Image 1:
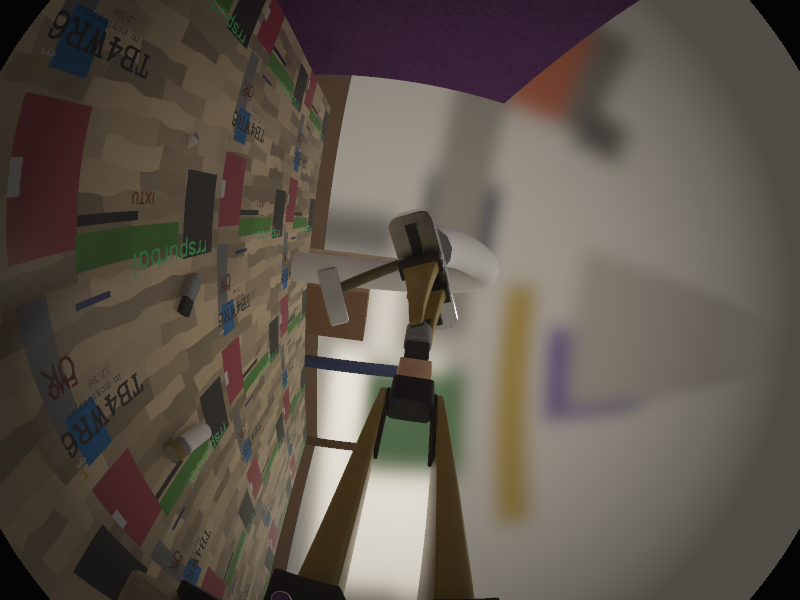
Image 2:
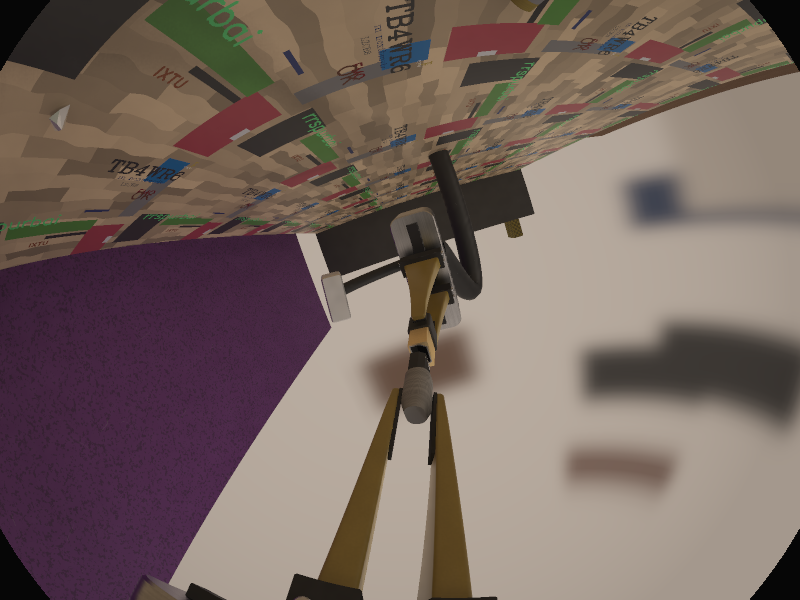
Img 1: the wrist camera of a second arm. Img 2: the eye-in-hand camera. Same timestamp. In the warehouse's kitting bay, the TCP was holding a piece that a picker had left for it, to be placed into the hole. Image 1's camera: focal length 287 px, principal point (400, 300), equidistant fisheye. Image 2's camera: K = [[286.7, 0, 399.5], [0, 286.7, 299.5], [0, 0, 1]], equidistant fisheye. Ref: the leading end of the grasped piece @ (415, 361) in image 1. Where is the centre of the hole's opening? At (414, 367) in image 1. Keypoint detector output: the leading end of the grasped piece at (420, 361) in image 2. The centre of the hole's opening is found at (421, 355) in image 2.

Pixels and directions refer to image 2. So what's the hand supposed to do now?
It's lined up and straight, so slide it straight in.
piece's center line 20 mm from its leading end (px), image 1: (417, 343)
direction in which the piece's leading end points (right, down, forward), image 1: [-0.11, 0.41, -0.91]
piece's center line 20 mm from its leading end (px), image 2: (418, 383)
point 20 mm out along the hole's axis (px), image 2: (419, 376)
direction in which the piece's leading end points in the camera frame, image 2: [0.12, -0.41, 0.91]
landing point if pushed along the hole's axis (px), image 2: (421, 355)
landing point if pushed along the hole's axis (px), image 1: (414, 367)
